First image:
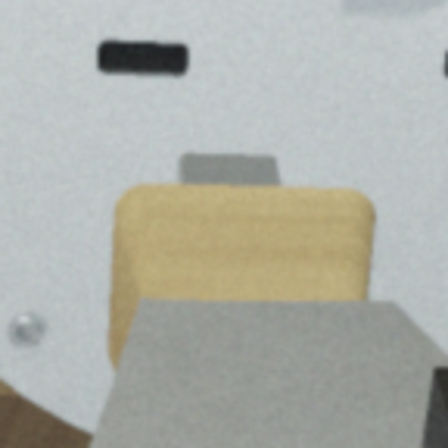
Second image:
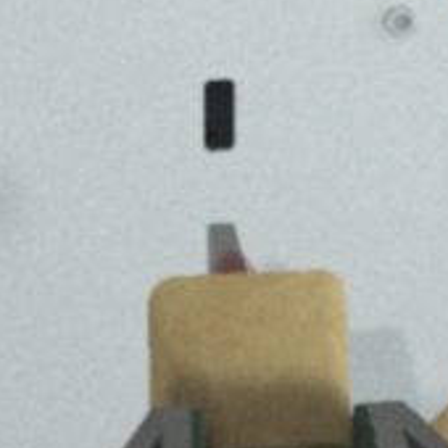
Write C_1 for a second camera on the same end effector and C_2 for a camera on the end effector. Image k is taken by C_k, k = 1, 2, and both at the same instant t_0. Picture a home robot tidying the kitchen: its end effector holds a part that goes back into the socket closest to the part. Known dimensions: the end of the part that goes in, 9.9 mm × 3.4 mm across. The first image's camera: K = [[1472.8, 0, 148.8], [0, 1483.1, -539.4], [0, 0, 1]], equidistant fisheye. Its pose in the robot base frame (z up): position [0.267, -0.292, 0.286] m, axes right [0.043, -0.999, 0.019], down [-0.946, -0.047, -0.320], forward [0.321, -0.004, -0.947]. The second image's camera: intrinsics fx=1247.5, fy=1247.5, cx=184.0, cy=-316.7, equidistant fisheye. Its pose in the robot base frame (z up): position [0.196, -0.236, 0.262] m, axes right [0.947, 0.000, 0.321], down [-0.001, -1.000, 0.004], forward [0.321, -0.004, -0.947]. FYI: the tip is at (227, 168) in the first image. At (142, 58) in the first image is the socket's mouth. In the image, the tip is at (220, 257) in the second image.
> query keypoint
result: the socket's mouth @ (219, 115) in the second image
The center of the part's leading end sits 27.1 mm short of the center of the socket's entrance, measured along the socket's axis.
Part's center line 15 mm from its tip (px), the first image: (234, 230)
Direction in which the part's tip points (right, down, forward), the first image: [0.01, 0.07, 1.00]
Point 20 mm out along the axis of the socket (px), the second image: (234, 170)
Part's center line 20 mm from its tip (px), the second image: (239, 336)
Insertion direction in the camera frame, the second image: [-0.06, 0.00, 1.00]
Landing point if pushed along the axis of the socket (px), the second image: (203, 172)
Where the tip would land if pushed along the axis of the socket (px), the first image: (214, 78)

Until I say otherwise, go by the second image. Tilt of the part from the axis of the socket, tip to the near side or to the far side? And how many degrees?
1 degree to the far side

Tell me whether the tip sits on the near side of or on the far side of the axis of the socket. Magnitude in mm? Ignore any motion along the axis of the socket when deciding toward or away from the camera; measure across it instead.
8 mm to the far side

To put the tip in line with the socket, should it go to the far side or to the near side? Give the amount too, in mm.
8 mm to the near side

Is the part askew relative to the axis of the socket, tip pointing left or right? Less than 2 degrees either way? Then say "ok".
ok

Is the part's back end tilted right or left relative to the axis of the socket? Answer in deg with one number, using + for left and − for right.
-1

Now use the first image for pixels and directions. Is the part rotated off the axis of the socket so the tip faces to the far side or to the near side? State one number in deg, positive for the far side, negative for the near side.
1
